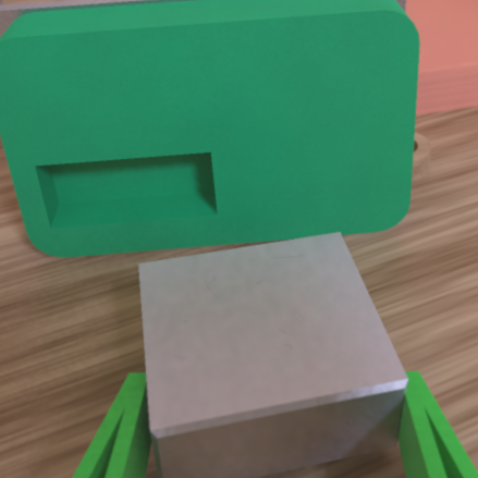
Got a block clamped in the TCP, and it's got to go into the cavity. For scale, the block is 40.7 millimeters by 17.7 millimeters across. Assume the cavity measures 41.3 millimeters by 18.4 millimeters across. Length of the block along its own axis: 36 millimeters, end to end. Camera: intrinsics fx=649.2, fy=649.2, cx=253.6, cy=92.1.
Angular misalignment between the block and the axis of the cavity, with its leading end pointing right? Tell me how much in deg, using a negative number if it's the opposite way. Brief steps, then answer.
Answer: Leading end at (242, 276)
30 mm back along its center line: (275, 407)
If it were straight, that would be at (249, 403)
The difference has a component of 27.5 px right
At about 5.97 px/mm, that's 27.5 / 5.97 = 4.6 mm
Its rear end leans asin(4.6 / 30) = 9° that way, so its leading end points left
So: -9
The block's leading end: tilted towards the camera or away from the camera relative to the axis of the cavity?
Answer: towards
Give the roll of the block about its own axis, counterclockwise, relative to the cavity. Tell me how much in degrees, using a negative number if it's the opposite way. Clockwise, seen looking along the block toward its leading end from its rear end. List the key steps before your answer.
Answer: Across its leading end, its midline runs from (147, 291) to (332, 261)
Matched to the cavity, that would run from (147, 294) to (332, 259)
So it's rolled about 2° clockwise
So: -2
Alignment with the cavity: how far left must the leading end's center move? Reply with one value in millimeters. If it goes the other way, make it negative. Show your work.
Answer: Leading end at (242, 276), cavity at (128, 191)
Gap along the axis ≈ 28.2 mm
Pushed straight in, it lands at (237, 195)
Its miss has a component of 109.1 px right
Scale that way ≈ 4.13 px/mm
Offset = 109.1 / 4.13 = 26.4 mm
So: 26.4
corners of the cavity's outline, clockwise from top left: (34, 165), (211, 152), (217, 214), (50, 228)
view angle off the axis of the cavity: 36°
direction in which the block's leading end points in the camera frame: [-0.20, -0.49, 0.85]
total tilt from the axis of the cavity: 9°
